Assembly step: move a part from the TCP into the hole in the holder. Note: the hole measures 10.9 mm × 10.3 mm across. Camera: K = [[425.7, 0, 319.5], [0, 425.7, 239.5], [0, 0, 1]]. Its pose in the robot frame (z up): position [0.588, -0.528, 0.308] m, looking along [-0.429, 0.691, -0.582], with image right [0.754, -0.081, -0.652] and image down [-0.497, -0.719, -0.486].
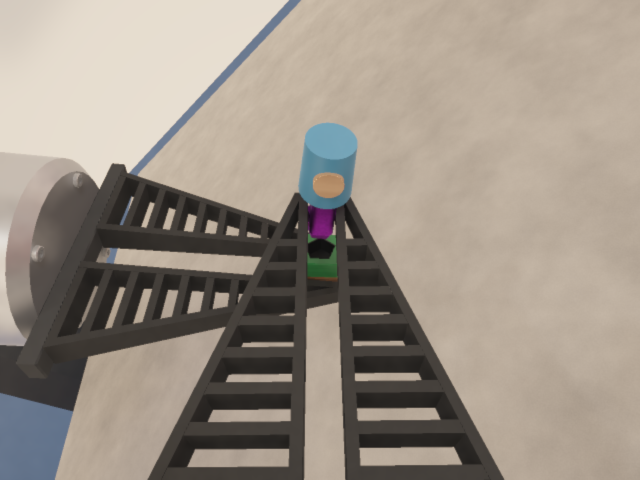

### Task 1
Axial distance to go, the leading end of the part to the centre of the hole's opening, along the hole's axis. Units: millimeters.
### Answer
12 mm
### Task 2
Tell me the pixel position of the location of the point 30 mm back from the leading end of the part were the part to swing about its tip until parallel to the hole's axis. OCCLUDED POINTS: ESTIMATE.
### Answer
(317, 162)
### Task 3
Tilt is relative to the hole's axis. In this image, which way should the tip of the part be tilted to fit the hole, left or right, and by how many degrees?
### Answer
Right, 6 degrees
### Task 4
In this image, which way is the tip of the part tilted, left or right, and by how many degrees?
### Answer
Left, 6 degrees
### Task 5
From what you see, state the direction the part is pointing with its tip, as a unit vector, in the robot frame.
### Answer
[-0.72, 0.06, -0.70]
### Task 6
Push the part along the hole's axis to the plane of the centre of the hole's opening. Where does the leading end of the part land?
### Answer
(319, 253)
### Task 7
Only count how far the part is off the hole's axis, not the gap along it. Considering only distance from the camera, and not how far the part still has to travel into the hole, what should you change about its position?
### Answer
Move it farther from the camera
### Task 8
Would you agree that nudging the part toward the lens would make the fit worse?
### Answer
Yes
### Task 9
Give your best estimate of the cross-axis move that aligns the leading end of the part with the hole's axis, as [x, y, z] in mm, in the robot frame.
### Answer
[0.4, 2.2, -0.2]
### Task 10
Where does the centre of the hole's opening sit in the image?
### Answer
(320, 248)
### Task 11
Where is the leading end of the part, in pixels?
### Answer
(319, 231)
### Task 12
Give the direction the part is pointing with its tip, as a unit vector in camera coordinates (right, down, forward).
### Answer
[-0.09, 0.65, 0.75]
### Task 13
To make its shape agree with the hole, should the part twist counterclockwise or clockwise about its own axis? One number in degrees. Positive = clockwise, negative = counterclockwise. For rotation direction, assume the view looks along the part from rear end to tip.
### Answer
3
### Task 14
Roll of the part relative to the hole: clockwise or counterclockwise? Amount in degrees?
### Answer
counterclockwise, 3°
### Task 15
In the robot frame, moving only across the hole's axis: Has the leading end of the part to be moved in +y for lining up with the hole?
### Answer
yes
